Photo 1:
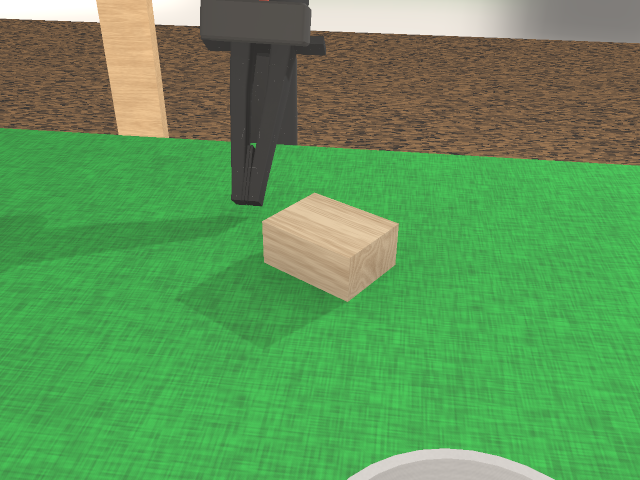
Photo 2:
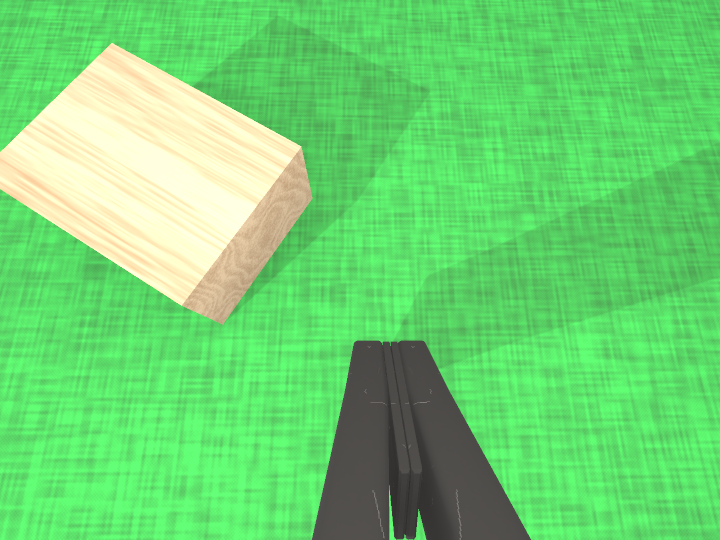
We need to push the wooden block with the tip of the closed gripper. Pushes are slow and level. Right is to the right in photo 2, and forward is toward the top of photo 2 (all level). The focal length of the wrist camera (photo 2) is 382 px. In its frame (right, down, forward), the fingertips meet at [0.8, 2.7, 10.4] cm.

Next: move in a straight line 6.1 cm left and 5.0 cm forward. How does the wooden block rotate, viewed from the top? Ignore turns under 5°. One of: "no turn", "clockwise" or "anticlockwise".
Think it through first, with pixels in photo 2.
The push goes from [388, 368] to [185, 199].
In photo 2, it goes mostly left.
The center of mass is at [169, 188]. Projected to the push's height, it's at [174, 194].
The push's line passes through the center of mass.
Pushing left, through the center of mass, slides it with almost no turn.
Answer: no turn
